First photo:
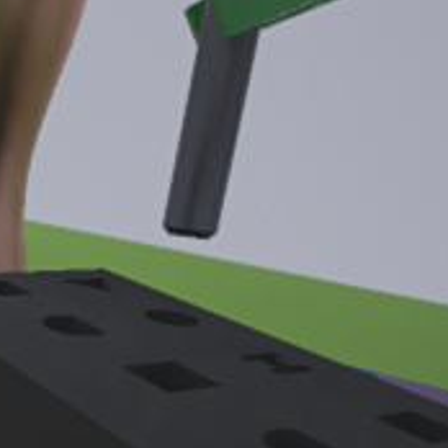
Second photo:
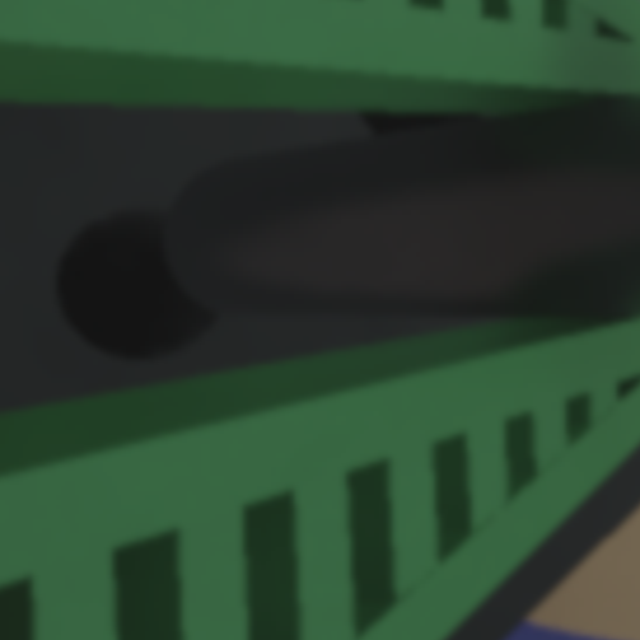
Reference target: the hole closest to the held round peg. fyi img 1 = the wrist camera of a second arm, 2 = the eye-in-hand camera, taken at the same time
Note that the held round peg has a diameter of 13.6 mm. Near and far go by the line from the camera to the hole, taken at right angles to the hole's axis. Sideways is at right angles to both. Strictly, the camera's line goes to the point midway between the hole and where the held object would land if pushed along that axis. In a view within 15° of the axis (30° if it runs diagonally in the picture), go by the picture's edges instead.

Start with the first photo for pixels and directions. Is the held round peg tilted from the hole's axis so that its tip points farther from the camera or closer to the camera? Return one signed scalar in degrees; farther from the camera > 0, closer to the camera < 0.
-9
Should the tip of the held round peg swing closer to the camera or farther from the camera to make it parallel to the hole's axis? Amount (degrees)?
9 deg farther
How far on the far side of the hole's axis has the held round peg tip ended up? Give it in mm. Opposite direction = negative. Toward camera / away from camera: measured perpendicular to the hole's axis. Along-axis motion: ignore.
-0.2
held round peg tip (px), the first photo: (187, 237)
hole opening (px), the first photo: (171, 317)
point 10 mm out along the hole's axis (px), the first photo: (178, 280)
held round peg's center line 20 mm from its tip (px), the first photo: (204, 156)
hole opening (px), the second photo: (144, 282)
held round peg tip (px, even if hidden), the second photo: (244, 236)
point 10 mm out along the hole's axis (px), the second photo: (189, 263)
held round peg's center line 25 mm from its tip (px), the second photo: (375, 226)
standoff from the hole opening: 21.2 mm
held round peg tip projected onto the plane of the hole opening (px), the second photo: (145, 280)
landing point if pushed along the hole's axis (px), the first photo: (171, 318)
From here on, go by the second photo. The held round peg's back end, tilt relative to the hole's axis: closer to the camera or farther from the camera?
closer
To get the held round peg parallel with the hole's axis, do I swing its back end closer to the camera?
no
